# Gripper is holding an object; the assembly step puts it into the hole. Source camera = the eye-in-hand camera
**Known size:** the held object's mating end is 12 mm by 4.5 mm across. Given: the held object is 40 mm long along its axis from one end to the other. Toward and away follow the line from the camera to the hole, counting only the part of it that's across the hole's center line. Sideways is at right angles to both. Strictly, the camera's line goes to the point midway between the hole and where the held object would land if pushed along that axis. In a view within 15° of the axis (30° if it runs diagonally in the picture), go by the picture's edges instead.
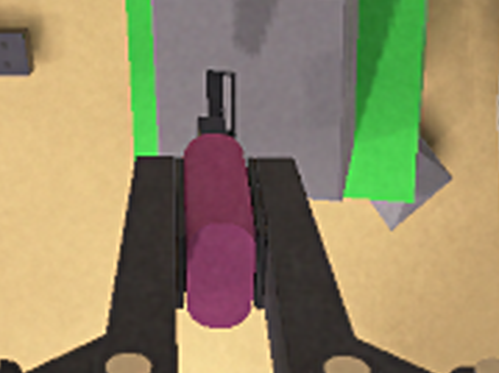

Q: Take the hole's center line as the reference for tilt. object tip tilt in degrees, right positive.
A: -12
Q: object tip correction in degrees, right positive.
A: 12
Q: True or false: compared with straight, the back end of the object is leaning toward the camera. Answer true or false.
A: true
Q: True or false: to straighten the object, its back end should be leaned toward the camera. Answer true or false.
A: false
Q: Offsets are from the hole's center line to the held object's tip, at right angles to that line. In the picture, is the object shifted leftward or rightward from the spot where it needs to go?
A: It's shifted rightward.
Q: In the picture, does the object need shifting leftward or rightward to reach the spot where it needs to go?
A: It needs shifting leftward.
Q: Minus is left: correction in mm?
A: -2 mm
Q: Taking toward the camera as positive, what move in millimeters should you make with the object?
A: 4 mm
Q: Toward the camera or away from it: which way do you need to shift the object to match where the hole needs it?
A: Toward
